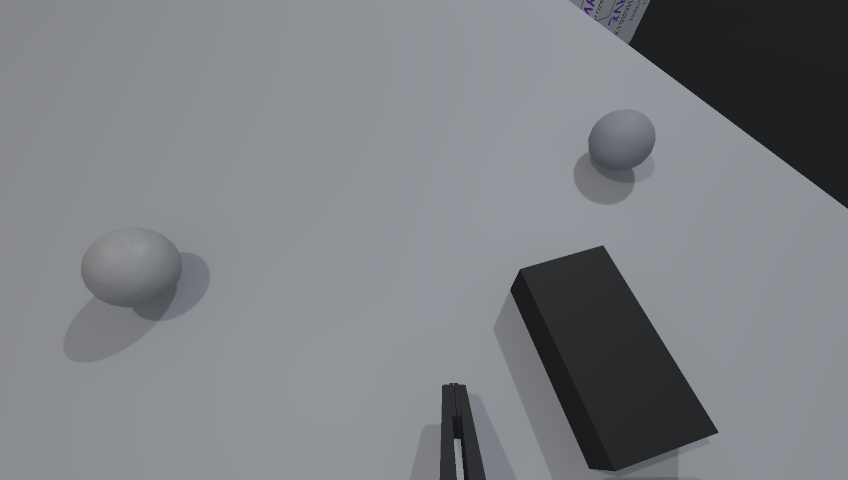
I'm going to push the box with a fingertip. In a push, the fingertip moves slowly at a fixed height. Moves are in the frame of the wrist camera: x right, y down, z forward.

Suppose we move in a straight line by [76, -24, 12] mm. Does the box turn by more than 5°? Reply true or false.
true
